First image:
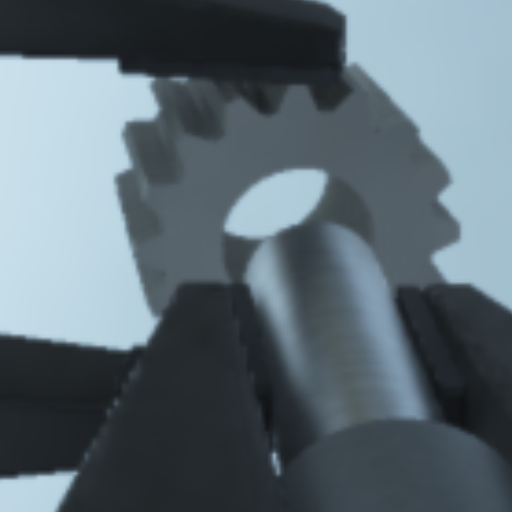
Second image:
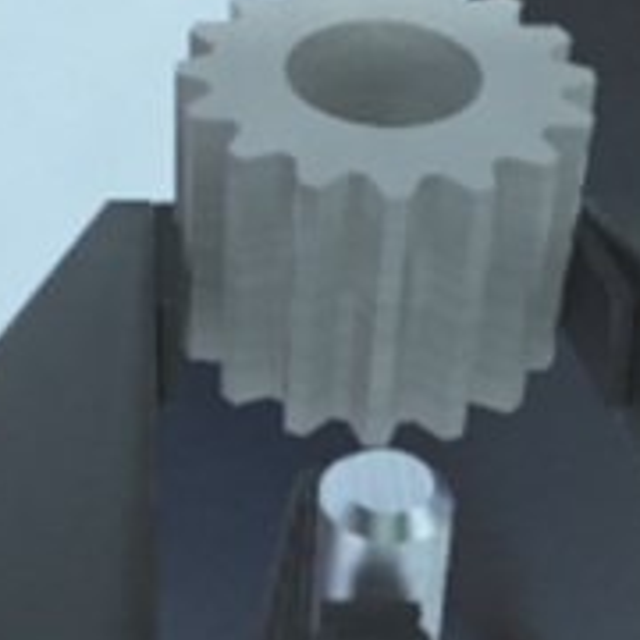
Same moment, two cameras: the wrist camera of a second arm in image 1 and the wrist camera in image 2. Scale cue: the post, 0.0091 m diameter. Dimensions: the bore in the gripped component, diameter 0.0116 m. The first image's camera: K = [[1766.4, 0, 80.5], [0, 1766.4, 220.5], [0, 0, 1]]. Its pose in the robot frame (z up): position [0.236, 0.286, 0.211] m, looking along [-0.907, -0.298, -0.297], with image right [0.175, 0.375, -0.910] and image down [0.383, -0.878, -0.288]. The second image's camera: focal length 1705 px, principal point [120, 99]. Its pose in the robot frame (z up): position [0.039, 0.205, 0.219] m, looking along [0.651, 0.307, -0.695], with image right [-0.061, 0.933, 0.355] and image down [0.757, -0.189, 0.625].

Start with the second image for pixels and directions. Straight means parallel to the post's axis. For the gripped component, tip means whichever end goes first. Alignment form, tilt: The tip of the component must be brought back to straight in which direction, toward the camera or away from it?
The tip must be brought back 5° toward the camera.
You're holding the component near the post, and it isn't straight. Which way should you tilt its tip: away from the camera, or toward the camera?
toward
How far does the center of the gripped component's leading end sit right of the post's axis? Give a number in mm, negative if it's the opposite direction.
-2
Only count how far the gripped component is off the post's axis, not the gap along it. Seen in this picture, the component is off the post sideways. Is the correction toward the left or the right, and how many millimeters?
Toward the right, 2 mm
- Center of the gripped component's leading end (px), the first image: [299, 243]
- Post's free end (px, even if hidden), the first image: [310, 279]
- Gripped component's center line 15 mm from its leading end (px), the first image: [265, 184]
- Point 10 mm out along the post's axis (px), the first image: [295, 230]
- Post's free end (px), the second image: [387, 480]
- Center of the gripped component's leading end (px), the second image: [363, 308]
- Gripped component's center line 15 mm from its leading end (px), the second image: [379, 119]
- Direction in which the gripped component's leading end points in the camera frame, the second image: [0.02, 0.83, 0.56]
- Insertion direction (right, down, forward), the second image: [0.01, 0.87, 0.50]
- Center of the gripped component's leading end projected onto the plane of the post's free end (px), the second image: [351, 472]
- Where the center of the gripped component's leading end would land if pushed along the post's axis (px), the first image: [320, 312]
